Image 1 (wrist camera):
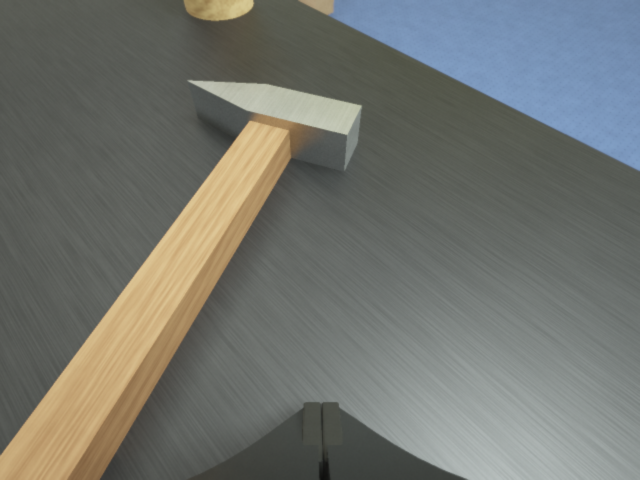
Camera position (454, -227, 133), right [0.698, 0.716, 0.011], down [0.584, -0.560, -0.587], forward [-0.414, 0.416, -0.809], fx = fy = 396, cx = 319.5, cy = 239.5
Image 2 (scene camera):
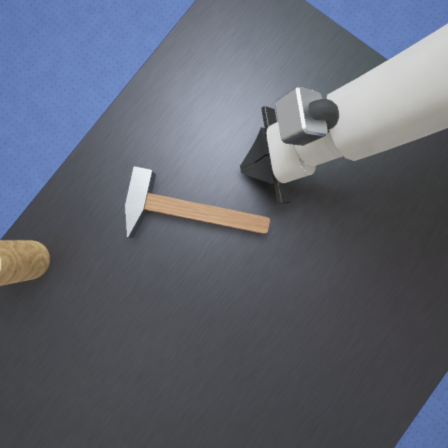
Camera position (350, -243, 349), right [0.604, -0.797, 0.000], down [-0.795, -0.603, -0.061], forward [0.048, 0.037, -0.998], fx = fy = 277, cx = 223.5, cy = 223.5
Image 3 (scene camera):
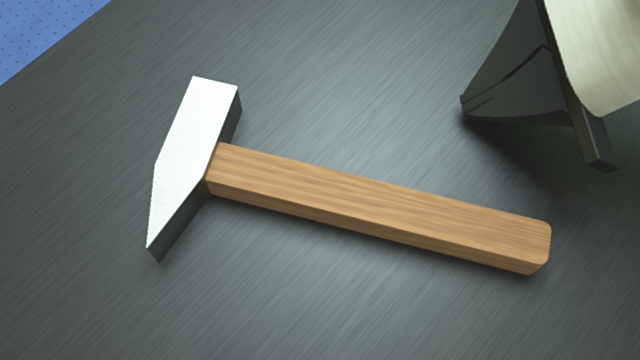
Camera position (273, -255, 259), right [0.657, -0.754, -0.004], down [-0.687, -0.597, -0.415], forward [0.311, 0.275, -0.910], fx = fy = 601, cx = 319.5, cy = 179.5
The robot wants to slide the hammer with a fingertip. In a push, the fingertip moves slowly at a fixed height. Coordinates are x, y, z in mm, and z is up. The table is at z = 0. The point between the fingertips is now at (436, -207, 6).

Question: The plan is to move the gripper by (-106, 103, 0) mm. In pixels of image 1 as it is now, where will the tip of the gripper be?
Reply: (319, 112)

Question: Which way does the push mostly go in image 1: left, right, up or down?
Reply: up

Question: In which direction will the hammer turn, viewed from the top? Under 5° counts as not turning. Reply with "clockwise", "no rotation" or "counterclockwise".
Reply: counterclockwise
